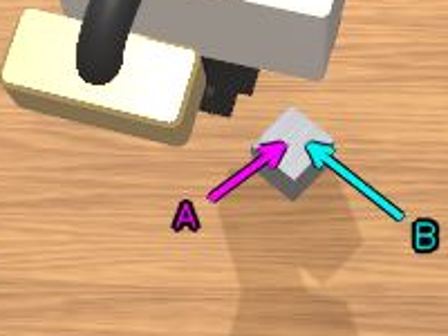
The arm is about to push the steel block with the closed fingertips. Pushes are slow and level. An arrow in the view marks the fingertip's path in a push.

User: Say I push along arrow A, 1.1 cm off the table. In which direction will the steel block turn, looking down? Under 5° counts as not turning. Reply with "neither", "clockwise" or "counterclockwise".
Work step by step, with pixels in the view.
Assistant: The push goes from (212, 197) to (281, 146).
In the view, it goes mostly right.
The center of mass is at (292, 154).
The push's line passes above the center of mass.
Pushing right, above the center of mass, turns it clockwise.
Answer: clockwise
